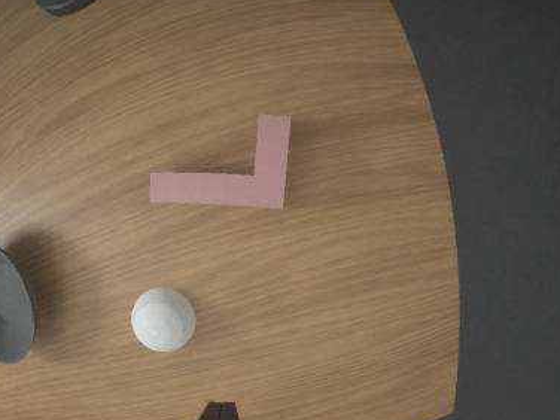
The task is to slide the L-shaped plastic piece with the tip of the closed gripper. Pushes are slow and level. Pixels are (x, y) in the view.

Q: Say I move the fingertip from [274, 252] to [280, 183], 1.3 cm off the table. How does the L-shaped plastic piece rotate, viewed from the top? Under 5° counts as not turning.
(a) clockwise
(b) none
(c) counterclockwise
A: c
